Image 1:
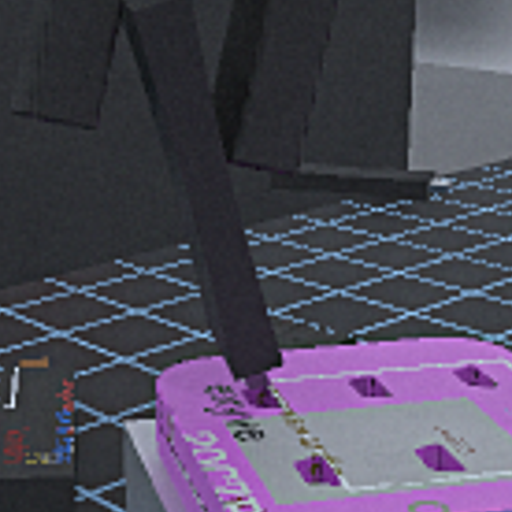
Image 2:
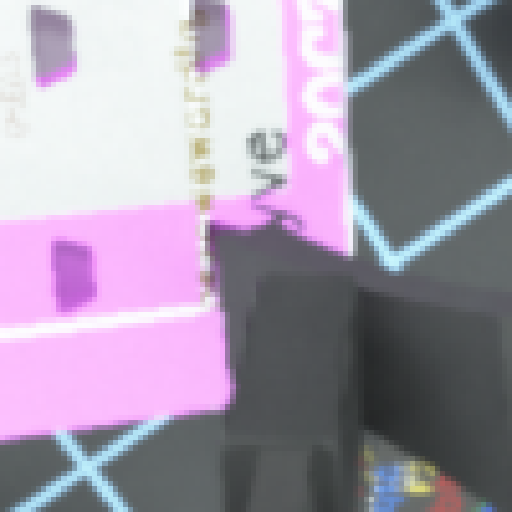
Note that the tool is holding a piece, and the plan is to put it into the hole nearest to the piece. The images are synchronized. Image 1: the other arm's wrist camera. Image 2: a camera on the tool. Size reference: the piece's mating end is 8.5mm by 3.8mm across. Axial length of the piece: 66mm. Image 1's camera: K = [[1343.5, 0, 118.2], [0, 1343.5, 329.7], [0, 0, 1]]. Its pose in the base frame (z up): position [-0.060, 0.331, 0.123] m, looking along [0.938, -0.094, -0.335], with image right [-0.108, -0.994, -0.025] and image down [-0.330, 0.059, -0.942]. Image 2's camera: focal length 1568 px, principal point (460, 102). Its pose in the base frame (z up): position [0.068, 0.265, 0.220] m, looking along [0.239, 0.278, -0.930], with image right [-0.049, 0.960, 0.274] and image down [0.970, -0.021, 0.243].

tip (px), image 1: (253, 376)
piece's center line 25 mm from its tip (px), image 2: (325, 328)
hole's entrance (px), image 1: (260, 397)
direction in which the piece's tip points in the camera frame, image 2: [-0.52, -0.04, 0.85]
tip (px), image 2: (231, 293)
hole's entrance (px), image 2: (226, 257)
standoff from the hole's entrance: 2.0 mm
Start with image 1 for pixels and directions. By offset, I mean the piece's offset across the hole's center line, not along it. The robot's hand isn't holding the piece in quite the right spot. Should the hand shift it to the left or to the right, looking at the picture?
It should shift it to the right.
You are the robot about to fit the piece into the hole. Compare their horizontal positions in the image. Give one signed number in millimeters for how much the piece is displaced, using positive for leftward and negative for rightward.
+1.1 mm
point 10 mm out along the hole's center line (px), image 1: (261, 337)
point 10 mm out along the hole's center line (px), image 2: (238, 286)
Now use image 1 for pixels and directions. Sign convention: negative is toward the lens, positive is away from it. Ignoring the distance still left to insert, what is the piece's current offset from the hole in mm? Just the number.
3.7
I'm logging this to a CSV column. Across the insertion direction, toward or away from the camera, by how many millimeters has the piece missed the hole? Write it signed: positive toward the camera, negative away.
-3.7
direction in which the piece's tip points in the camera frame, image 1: [0.27, 0.81, 0.52]
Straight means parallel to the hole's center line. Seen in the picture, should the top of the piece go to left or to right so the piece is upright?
right
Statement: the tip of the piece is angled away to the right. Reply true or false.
true
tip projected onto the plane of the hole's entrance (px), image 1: (253, 388)
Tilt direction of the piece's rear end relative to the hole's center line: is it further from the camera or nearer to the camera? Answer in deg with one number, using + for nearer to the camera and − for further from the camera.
14
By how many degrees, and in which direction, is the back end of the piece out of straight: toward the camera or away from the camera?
14°, toward the camera
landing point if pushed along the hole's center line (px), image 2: (228, 287)
